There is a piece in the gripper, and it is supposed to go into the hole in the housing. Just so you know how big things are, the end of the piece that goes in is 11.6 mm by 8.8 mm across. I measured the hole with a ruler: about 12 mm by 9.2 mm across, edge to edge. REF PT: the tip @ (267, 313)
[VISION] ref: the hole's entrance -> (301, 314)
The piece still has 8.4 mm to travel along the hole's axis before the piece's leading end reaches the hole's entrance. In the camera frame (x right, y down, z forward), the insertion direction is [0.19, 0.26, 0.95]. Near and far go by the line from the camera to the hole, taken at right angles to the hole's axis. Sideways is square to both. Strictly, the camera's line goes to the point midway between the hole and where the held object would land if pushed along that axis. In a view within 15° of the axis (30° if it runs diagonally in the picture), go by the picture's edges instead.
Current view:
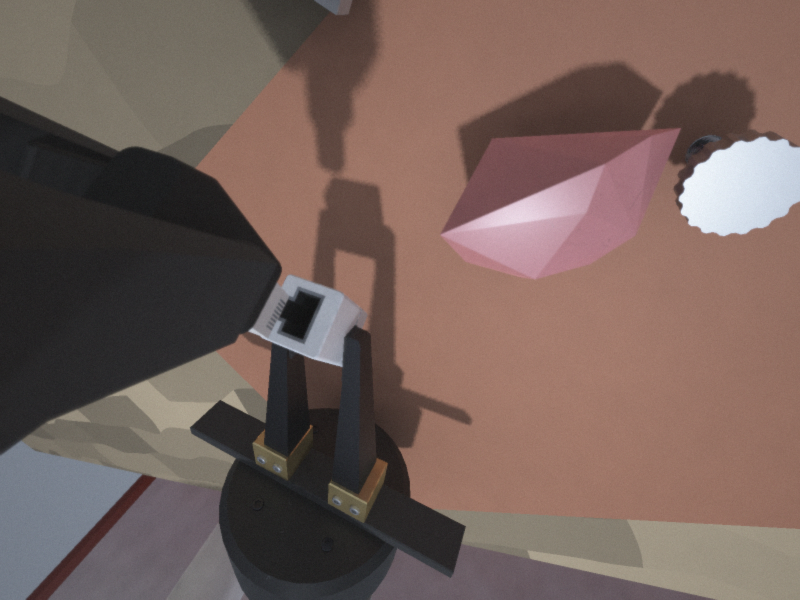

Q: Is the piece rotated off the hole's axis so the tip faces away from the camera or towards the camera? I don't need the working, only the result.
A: Away
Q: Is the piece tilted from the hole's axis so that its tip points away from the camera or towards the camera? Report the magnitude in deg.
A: Away, 6 deg
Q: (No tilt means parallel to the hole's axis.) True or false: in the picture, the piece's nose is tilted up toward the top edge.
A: False
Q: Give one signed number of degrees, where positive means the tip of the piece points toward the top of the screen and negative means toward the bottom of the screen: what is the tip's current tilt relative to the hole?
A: -8
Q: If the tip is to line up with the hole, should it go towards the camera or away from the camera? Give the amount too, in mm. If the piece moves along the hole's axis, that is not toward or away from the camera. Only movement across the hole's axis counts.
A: Towards, 3.8 mm
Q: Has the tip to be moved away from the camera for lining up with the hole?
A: No
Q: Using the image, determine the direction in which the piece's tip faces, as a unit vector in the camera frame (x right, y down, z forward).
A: [0.03, 0.35, 0.94]
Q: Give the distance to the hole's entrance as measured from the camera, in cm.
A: 10.2 cm
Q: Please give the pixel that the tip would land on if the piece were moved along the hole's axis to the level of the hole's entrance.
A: (283, 320)
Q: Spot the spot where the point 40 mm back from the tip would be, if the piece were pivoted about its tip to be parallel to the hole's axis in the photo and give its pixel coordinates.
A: (120, 249)
